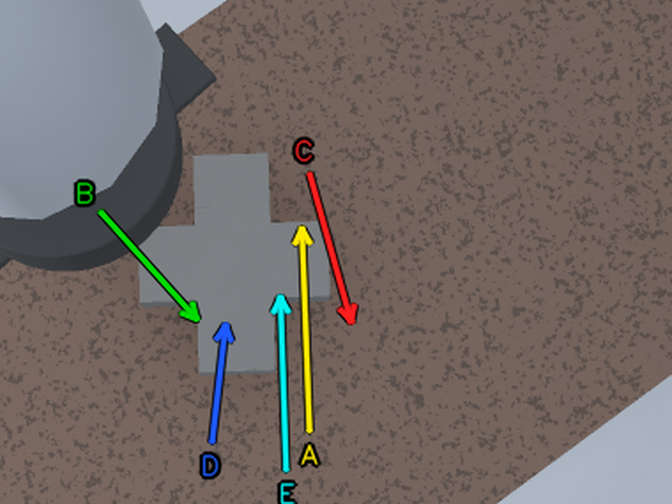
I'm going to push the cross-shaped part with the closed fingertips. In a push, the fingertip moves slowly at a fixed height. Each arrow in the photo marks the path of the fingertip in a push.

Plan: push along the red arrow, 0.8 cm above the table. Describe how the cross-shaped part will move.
It slides, and turns clockwise by about 45° (seen from above).
